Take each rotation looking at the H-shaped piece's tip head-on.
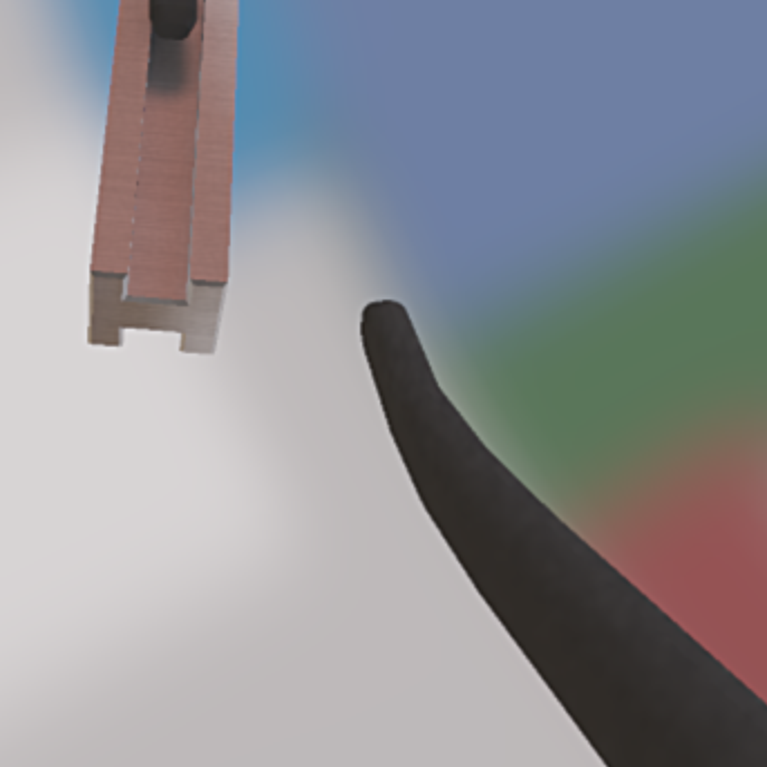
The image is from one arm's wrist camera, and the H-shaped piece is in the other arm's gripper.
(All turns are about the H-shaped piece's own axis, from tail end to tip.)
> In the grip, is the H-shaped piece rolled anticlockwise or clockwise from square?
Anticlockwise

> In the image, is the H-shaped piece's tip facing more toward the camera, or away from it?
Toward
